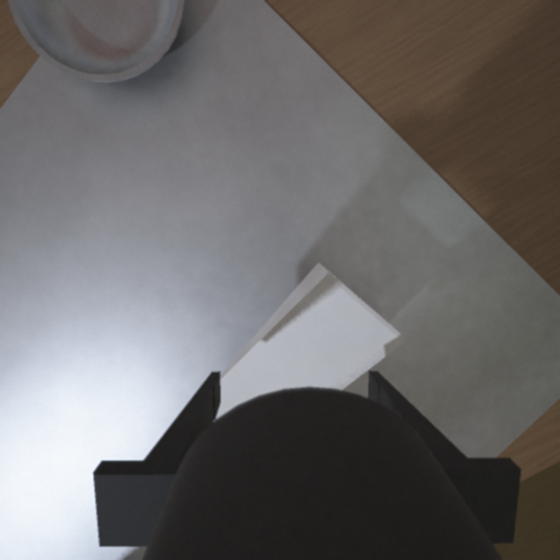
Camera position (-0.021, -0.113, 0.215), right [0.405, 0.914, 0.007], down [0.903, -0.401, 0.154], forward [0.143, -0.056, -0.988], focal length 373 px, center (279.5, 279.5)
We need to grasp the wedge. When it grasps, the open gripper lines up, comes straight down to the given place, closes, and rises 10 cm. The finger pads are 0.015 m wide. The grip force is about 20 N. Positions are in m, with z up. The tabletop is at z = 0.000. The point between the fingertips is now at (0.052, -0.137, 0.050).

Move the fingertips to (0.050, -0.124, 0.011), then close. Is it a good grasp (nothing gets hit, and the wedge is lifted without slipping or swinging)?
No

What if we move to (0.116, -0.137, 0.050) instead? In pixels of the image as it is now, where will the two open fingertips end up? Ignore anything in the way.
(276, 498) and (416, 497)

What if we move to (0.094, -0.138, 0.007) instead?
(259, 417) and (374, 416)
